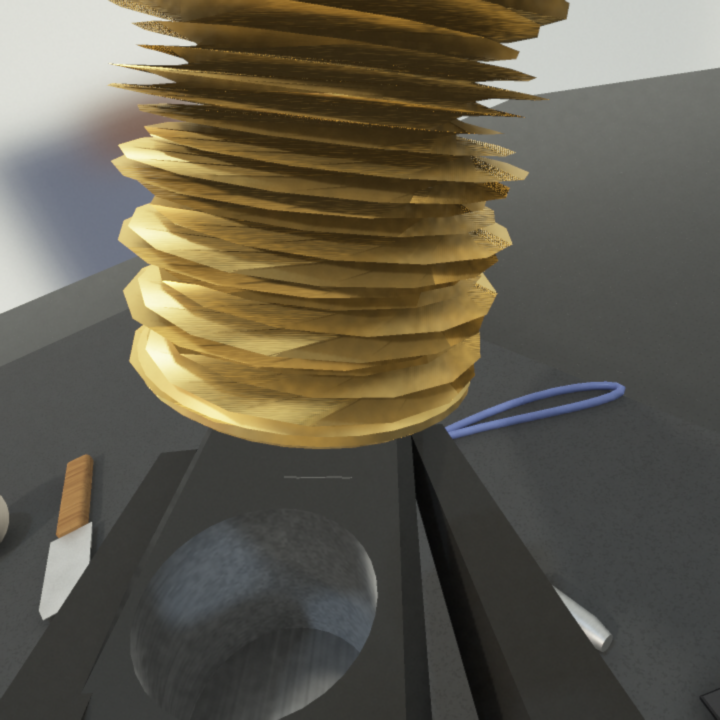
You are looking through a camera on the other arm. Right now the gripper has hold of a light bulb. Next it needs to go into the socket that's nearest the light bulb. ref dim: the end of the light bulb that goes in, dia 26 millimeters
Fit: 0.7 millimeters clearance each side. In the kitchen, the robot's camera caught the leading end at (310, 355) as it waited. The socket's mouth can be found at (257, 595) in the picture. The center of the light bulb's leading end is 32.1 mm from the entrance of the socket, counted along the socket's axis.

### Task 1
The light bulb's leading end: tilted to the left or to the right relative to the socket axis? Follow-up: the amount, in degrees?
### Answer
Left, 10°
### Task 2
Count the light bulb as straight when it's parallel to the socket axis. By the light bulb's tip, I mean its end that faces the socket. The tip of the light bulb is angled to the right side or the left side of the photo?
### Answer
It is angled to the left side.
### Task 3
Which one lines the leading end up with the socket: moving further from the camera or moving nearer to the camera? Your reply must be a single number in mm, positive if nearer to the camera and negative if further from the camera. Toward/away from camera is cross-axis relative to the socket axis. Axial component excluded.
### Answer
-5
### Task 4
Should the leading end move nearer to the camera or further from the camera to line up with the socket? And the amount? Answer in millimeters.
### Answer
Further, 5 mm
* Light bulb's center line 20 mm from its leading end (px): (333, 65)
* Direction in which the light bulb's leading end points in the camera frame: [-0.11, 0.88, 0.46]
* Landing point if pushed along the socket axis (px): (342, 617)
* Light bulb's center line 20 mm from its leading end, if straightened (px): (274, 63)
